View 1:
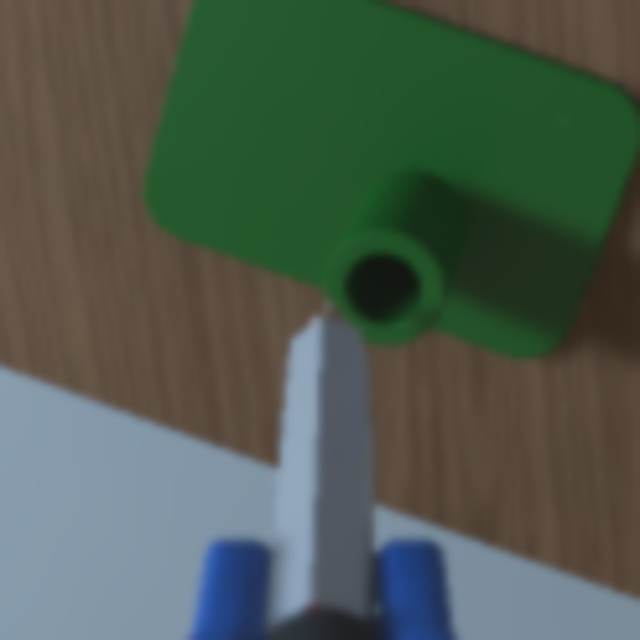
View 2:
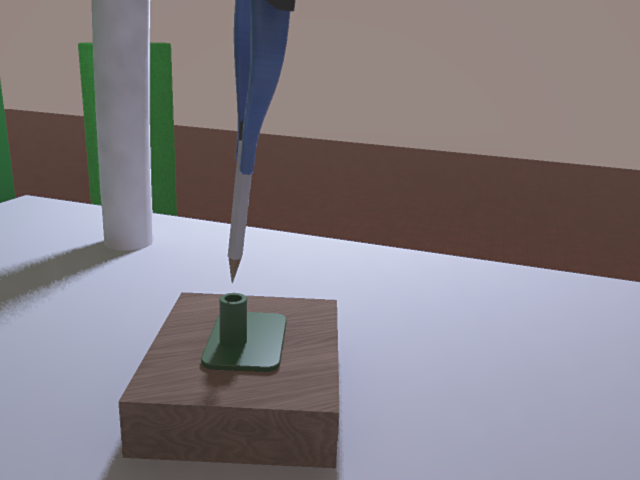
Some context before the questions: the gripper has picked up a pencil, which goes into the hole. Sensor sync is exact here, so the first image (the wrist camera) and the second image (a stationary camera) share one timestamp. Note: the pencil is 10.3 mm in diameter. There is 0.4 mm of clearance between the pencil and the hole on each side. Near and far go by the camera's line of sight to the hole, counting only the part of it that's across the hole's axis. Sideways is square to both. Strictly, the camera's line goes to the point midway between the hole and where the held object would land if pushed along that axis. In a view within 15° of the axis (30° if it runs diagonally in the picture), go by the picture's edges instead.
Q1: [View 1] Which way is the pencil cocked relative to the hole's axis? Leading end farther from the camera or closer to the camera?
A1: farther
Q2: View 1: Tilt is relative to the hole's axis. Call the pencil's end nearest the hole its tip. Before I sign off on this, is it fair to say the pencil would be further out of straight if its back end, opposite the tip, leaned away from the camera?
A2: No
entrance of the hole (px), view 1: (383, 290)
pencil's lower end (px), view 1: (330, 305)
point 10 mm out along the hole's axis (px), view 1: (372, 315)
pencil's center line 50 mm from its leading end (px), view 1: (327, 442)
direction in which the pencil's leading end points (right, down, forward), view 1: [0.00, -0.36, 0.93]
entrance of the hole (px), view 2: (233, 298)
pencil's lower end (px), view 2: (232, 282)
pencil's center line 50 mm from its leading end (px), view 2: (239, 213)
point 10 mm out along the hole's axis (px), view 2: (233, 283)
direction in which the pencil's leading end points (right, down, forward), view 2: [-0.16, 0.87, 0.47]
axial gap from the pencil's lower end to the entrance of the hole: 8 mm
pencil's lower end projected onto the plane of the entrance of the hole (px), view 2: (232, 294)
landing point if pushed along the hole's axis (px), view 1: (341, 285)
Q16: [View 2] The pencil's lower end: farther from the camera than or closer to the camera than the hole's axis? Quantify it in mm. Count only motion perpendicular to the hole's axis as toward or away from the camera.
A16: farther, 6 mm
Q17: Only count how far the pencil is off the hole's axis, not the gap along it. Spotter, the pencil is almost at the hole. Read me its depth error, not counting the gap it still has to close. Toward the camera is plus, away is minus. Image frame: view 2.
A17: -6 mm
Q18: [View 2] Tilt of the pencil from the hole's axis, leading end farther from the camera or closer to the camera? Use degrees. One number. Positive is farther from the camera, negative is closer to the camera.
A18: 10
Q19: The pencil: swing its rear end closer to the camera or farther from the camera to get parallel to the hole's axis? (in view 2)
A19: farther
